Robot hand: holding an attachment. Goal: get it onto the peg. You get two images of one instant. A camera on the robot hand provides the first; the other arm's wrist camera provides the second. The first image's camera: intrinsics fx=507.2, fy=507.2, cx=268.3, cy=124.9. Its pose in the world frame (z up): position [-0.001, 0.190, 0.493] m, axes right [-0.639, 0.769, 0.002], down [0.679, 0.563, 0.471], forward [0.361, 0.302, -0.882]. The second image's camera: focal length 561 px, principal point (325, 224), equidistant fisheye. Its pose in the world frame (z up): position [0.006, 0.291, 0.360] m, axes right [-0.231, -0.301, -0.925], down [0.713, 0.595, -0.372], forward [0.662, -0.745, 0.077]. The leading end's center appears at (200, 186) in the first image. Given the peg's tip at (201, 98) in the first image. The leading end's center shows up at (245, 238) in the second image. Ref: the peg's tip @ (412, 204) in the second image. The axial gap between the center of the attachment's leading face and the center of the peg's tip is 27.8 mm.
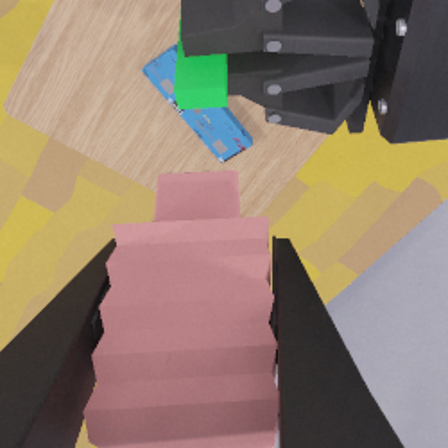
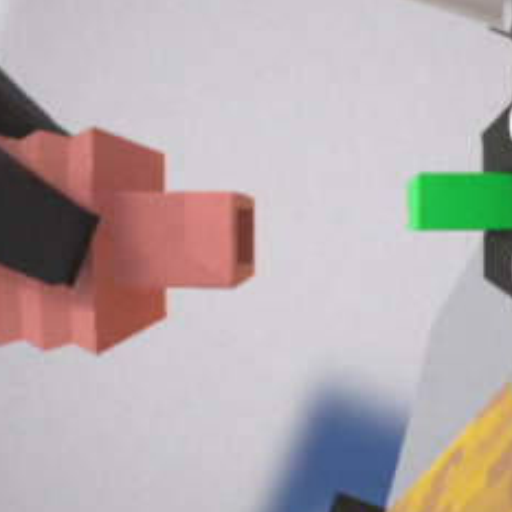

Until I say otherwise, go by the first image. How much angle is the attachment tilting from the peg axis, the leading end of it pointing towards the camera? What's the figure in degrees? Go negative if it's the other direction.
0.0

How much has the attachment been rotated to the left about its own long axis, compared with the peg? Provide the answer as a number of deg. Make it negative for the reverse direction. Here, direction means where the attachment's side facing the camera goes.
-1.8

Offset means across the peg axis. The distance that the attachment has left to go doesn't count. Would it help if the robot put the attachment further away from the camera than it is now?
No

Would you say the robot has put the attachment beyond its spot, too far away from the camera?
Yes

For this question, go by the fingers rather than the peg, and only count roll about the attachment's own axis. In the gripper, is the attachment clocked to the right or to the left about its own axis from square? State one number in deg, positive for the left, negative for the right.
-0.2
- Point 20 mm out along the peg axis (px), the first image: (199, 151)
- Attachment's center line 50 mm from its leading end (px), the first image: (194, 386)
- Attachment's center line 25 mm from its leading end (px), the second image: (106, 238)
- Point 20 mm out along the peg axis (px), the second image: (291, 204)
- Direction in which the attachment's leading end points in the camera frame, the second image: [1.00, -0.01, -0.03]
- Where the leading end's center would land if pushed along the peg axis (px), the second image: (412, 237)
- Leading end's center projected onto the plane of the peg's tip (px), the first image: (202, 110)
